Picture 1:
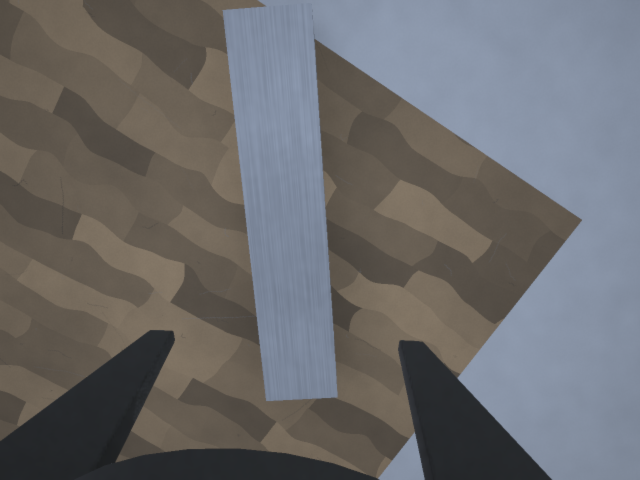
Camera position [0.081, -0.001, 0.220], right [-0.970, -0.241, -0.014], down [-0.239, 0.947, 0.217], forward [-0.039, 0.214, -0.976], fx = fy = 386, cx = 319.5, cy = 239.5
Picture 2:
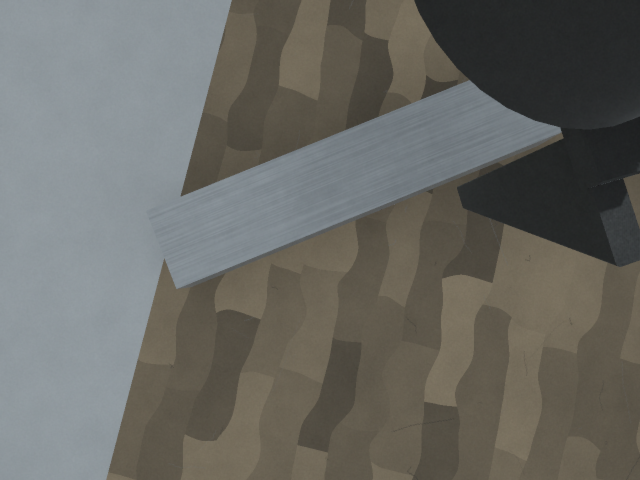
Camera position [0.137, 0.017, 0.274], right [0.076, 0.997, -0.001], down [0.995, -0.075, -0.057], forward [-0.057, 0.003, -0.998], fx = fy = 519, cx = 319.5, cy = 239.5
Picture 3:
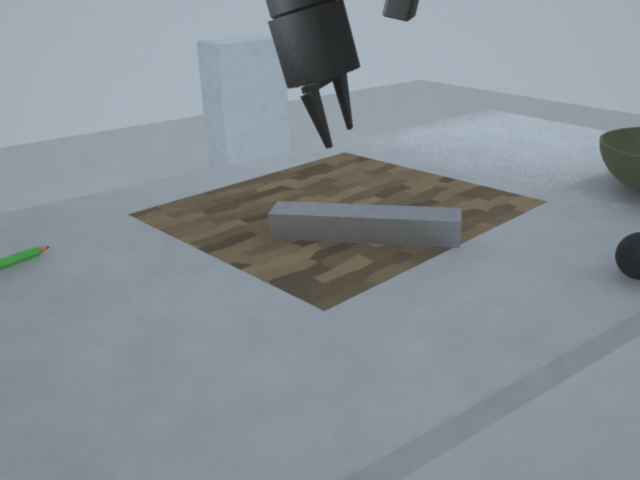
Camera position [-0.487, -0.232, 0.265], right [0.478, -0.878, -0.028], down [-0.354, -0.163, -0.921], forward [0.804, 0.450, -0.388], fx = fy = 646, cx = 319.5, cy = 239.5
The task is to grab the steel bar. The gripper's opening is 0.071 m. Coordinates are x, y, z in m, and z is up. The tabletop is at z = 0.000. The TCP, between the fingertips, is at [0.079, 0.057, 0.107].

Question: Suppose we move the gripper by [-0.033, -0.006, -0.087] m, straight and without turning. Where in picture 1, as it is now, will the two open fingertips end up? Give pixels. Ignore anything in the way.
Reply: [298, 265] and [430, 270]

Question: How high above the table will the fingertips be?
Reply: 0.020 m

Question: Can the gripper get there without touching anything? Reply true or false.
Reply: false

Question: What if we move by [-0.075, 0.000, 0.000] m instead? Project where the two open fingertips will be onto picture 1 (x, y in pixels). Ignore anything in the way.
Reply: [400, 387] and [620, 397]

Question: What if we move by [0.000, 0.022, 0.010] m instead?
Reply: [150, 416] and [383, 426]
